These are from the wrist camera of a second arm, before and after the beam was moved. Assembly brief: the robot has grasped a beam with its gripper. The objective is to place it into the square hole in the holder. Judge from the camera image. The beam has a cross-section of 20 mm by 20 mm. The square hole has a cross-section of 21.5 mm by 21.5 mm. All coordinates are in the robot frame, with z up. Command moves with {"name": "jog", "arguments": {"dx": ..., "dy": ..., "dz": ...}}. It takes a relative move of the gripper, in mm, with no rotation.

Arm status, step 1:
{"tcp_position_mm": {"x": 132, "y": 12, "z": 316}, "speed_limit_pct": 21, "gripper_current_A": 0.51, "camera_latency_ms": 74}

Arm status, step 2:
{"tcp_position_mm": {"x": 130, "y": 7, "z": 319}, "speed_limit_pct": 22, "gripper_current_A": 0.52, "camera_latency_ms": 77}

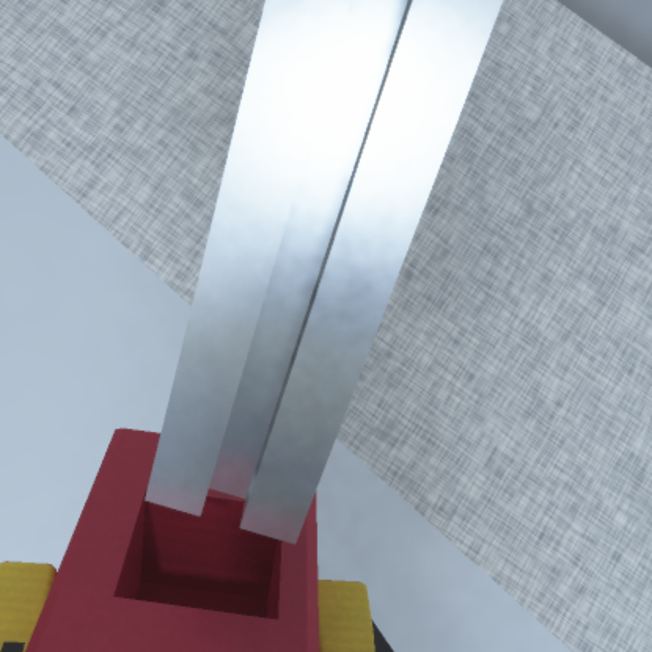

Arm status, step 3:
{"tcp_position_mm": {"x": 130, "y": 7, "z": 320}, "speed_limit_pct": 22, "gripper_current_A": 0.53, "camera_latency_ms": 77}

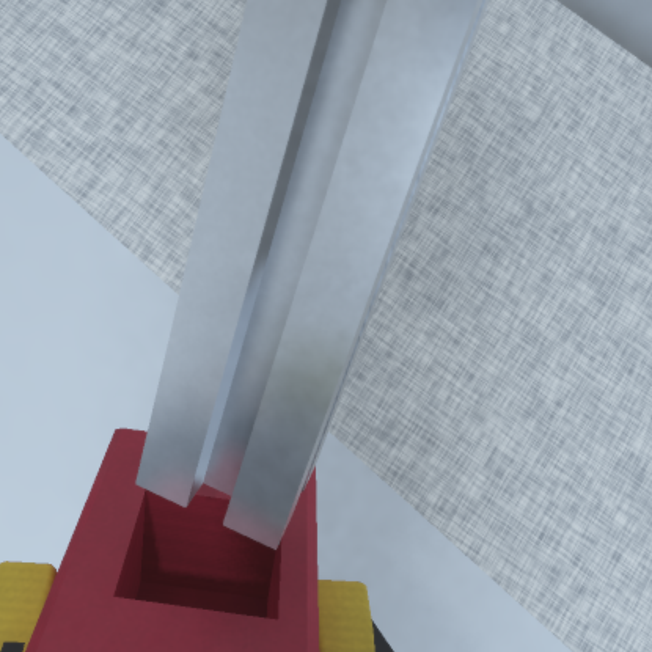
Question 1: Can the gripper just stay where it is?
{"name": "jog", "arguments": {"dx": 0, "dy": 0, "dz": 0}}

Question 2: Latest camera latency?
77 ms

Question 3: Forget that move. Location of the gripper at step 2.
{"x": 130, "y": 7, "z": 319}
